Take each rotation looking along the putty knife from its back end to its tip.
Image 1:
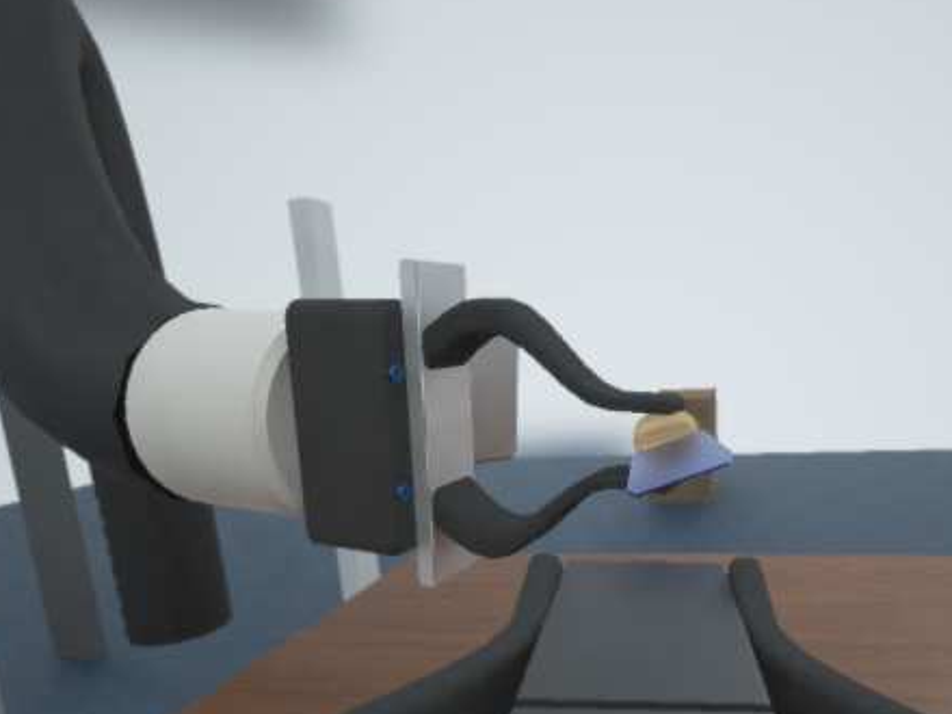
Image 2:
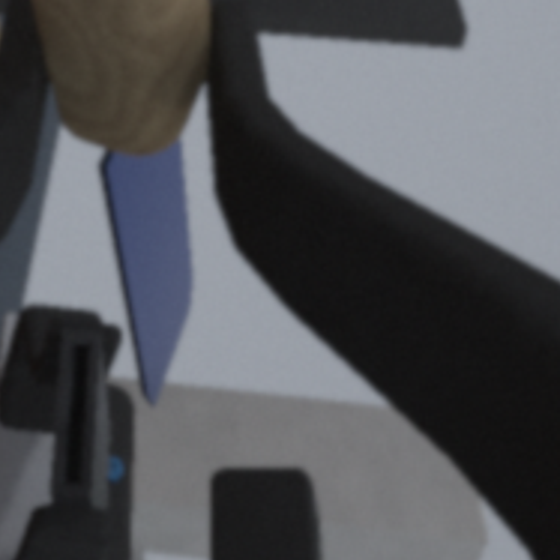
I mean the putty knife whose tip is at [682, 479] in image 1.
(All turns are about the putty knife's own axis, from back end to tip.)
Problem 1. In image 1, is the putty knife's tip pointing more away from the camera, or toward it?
Toward
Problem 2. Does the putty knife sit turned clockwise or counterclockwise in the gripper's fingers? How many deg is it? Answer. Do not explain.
Clockwise, 20.4°
